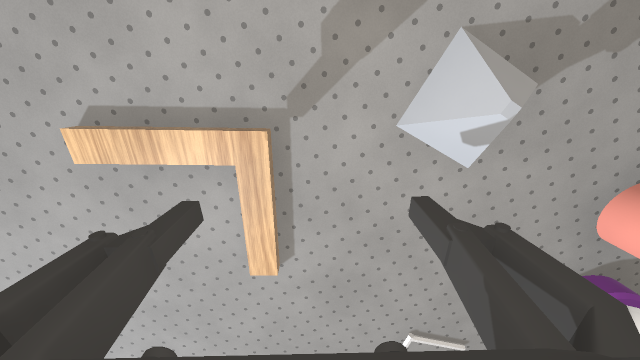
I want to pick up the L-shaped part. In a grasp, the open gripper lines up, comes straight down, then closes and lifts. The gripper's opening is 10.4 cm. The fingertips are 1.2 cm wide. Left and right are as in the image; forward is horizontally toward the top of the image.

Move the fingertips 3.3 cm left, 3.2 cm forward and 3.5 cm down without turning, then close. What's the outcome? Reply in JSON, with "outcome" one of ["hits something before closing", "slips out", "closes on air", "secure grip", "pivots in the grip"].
{"outcome": "hits something before closing"}
